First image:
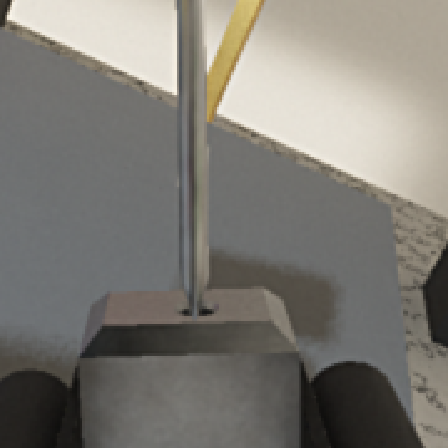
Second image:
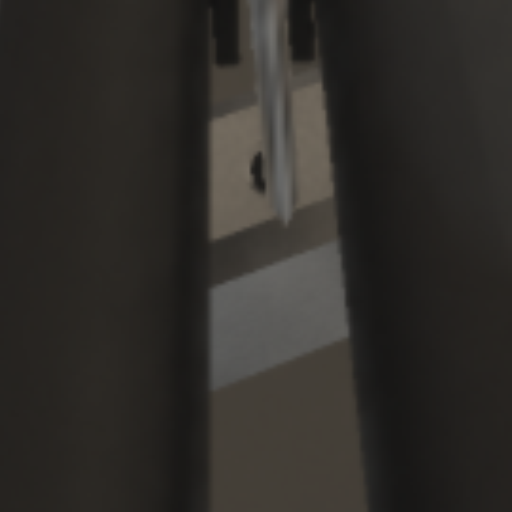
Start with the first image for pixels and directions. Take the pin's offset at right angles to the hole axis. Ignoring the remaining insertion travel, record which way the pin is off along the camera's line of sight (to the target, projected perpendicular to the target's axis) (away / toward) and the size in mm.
Toward, 4.4 mm

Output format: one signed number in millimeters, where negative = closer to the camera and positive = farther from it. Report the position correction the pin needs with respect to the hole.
4.4

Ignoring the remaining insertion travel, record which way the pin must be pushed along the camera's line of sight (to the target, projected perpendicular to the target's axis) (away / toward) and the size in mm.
Away, 4.4 mm

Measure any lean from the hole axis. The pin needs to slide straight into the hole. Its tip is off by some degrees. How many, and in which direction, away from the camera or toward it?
9 degrees, toward the camera.
